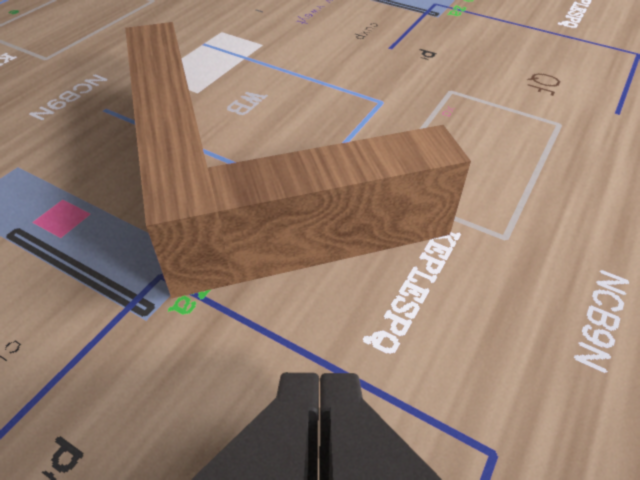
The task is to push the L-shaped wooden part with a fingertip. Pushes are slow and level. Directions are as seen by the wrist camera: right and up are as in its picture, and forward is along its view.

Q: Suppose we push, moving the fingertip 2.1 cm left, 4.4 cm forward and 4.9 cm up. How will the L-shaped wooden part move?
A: It slides along with almost no turn.
